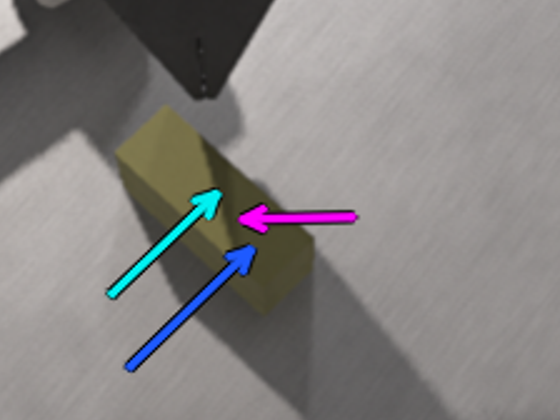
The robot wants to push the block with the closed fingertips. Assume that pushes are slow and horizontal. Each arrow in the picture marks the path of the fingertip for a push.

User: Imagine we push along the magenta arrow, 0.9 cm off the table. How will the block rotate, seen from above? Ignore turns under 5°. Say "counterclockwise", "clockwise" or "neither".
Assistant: clockwise
